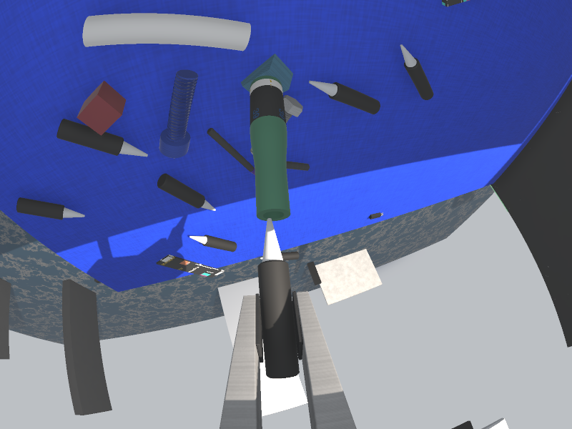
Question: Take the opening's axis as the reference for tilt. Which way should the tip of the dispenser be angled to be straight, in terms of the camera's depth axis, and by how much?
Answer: Toward the camera, 5.1°

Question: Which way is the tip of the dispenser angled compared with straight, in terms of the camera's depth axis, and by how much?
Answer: Away from the camera, 5.1°

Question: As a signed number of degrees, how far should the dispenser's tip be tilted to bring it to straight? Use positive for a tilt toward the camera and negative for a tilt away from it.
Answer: +5.1°

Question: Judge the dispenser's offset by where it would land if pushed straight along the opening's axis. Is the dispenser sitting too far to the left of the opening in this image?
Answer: Yes

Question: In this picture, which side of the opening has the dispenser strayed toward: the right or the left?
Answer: It has strayed toward the left.

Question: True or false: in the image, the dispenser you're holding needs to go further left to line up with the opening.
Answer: False
